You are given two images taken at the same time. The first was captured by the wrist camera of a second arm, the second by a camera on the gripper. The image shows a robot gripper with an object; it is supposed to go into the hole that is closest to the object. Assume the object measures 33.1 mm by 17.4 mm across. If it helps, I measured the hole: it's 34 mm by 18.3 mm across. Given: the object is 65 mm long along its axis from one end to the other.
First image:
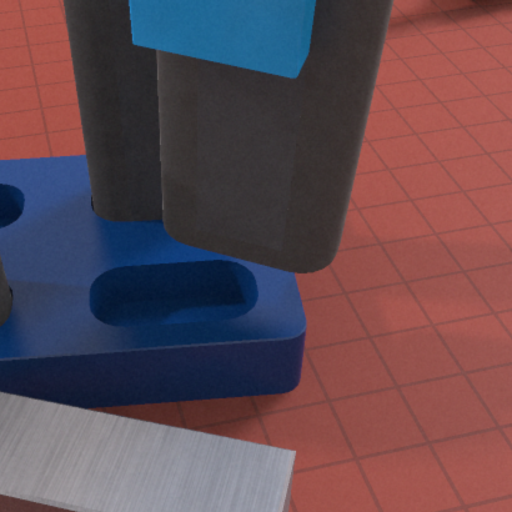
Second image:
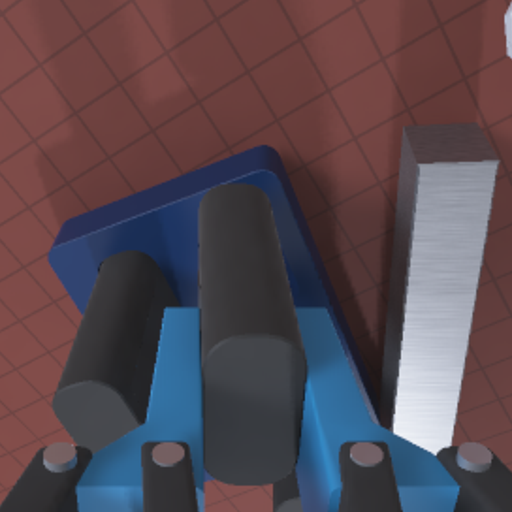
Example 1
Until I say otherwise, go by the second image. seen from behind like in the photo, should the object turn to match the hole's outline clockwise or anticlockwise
anticlockwise
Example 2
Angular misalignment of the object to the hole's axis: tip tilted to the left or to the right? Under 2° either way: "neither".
left
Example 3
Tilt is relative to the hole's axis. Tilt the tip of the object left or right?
Right
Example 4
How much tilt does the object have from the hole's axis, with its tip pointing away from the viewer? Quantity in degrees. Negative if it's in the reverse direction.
4
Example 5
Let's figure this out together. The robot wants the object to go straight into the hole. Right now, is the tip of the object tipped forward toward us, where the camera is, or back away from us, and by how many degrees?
Back away from us, 4 degrees.
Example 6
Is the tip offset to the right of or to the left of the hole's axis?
left
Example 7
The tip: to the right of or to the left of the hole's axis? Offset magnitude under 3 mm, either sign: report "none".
left
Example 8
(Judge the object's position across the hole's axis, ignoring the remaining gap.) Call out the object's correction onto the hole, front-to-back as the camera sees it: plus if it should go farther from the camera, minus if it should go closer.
+14.3 mm
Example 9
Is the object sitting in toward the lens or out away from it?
in
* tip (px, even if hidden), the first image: [251, 228]
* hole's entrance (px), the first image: [173, 292]
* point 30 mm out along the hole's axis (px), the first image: [165, 161]
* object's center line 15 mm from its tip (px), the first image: [257, 163]
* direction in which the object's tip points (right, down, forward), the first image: [-0.01, 0.59, 0.81]
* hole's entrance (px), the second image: [253, 264]
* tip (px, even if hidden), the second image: [233, 246]
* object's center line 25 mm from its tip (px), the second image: [239, 297]
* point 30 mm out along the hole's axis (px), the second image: [250, 329]
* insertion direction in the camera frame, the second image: [0.09, -0.58, 0.81]
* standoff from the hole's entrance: 15.5 mm
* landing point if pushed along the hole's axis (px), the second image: [236, 216]
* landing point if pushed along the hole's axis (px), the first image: [249, 291]
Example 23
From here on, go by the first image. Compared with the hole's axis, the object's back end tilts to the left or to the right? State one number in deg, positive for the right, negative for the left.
2
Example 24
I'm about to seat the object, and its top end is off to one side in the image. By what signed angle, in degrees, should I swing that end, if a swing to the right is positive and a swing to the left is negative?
-2°
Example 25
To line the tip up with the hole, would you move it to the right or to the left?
left
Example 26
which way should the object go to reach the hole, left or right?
left
